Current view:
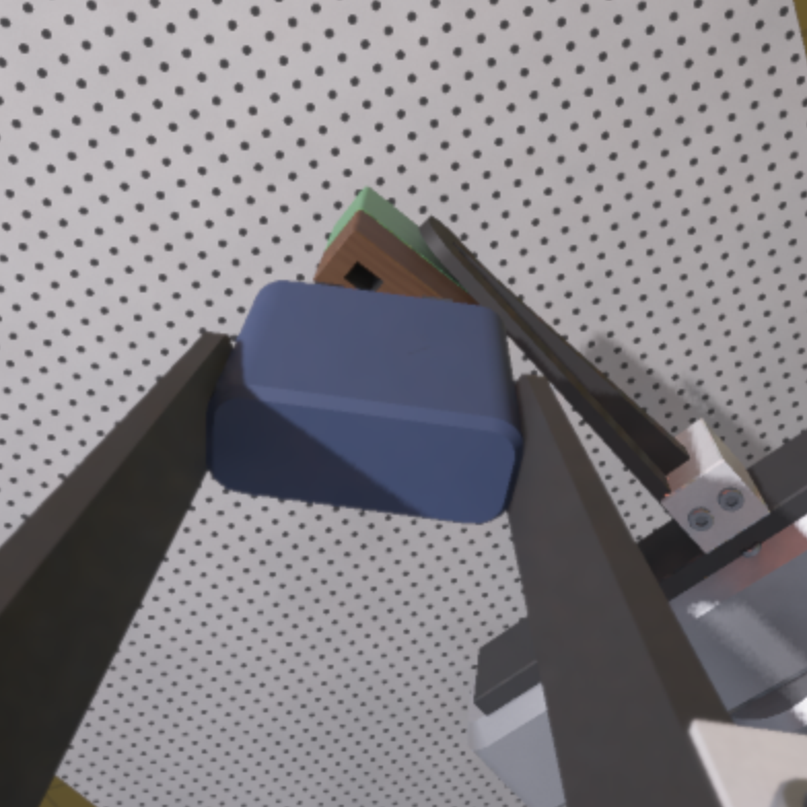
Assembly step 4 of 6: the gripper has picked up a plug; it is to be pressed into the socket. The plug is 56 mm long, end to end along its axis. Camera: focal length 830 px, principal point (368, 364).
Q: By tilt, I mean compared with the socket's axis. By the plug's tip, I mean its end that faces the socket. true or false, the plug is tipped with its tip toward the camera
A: true
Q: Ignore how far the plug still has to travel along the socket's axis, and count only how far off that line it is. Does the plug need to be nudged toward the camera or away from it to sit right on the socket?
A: Away from it
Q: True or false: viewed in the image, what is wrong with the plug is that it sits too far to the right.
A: False
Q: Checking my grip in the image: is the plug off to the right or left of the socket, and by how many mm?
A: Left, 5 mm
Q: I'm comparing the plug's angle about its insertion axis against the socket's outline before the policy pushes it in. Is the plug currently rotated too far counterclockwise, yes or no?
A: Yes.
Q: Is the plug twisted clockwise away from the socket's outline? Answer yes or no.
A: No
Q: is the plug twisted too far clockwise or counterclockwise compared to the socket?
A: counterclockwise
